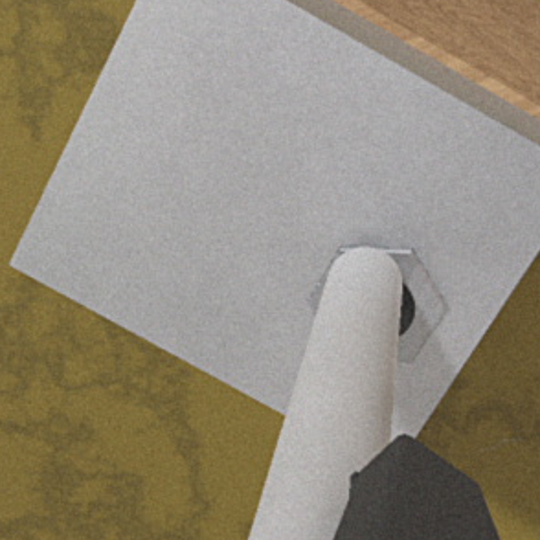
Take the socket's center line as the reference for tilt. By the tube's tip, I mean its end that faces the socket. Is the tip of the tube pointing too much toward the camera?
No

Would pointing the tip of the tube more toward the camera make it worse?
No

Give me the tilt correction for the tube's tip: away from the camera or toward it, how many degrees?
Toward the camera, 7°

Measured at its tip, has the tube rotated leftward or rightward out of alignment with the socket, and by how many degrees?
Leftward, 3°

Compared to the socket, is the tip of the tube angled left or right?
Left.

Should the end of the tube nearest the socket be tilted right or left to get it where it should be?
right

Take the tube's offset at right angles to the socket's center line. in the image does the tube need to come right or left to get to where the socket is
right

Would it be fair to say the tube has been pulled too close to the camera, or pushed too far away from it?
pulled
